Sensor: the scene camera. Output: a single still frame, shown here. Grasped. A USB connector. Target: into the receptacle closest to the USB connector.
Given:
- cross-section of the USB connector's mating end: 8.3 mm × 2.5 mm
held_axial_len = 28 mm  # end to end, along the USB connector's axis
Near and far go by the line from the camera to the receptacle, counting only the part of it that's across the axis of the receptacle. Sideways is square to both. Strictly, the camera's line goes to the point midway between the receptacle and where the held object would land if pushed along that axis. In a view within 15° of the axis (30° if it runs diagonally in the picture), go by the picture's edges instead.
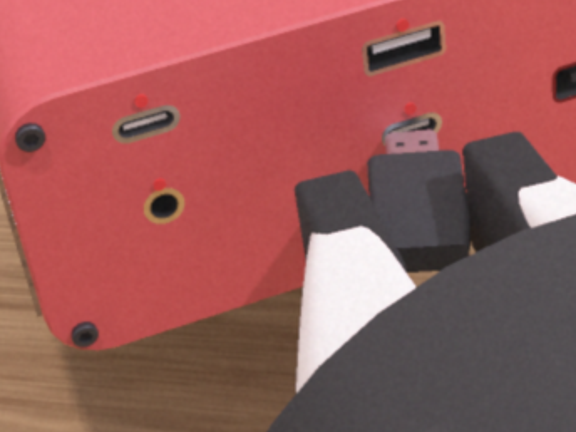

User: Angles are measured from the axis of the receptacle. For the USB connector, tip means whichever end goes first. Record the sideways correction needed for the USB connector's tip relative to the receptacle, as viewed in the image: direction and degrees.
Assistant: Left, 20°

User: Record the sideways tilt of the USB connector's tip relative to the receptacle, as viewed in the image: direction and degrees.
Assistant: Right, 20°

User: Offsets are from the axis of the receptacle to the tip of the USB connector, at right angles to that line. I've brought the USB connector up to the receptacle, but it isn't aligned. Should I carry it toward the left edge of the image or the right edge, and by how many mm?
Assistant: The right edge, 0.7 mm

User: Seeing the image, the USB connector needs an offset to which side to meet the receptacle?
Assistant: The right
